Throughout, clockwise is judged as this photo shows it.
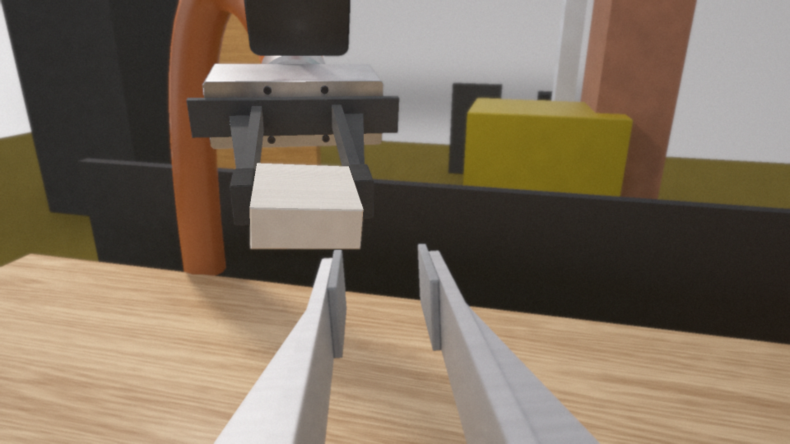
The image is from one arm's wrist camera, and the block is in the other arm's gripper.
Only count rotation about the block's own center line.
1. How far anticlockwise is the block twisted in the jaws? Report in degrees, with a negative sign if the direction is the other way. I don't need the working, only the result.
-4

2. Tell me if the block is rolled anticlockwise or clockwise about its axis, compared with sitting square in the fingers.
clockwise

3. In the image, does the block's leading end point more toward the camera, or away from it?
toward
